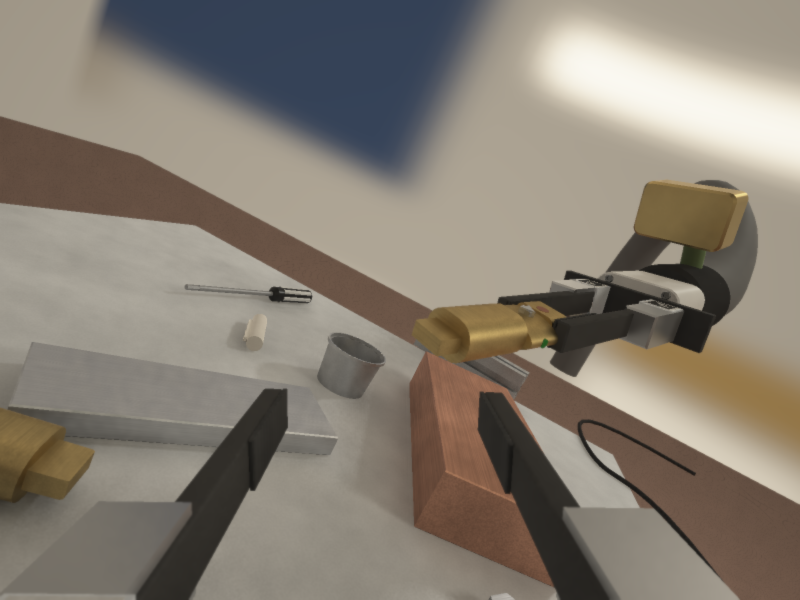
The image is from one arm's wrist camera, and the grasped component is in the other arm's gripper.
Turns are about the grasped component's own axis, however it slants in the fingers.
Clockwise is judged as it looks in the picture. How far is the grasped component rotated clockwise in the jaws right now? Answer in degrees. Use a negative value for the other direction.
8
